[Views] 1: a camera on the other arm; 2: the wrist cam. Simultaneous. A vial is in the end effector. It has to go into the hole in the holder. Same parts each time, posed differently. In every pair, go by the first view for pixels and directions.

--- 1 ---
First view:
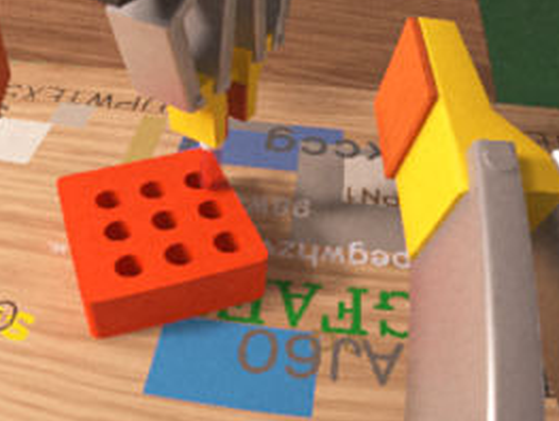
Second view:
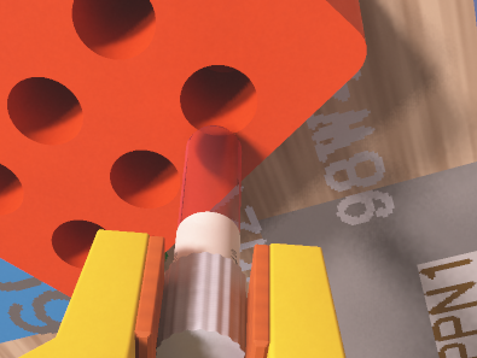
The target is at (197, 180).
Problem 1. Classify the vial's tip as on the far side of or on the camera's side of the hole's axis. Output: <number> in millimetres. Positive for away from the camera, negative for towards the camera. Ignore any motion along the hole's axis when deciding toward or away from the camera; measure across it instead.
-5
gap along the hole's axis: 1 mm

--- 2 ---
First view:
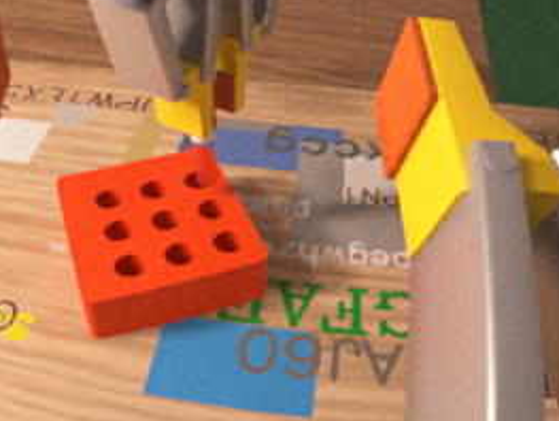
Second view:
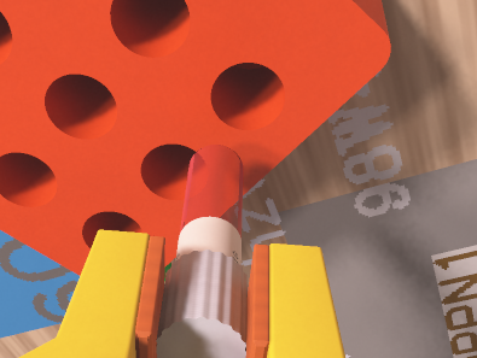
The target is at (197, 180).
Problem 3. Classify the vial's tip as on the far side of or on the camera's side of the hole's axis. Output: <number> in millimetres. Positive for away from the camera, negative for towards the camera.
-9
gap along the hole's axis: 7 mm

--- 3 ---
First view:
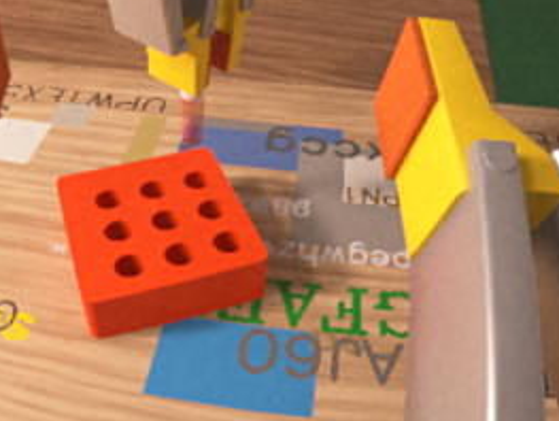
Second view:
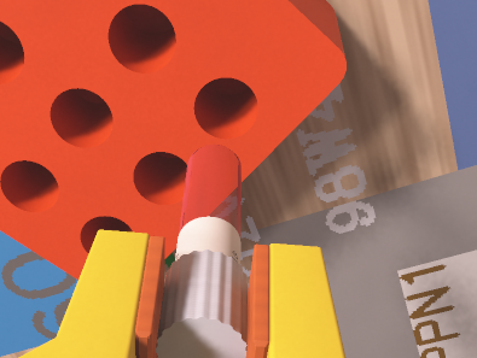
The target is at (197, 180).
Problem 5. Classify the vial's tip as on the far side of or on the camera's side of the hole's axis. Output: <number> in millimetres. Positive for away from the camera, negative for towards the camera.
-1
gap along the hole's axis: 23 mm

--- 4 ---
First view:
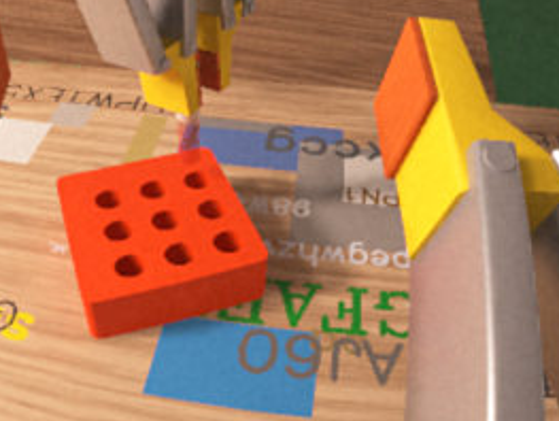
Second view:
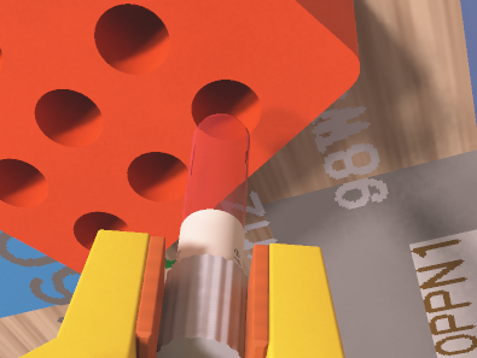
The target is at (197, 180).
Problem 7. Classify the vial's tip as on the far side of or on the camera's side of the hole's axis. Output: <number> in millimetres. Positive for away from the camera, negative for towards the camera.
2
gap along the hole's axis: 11 mm
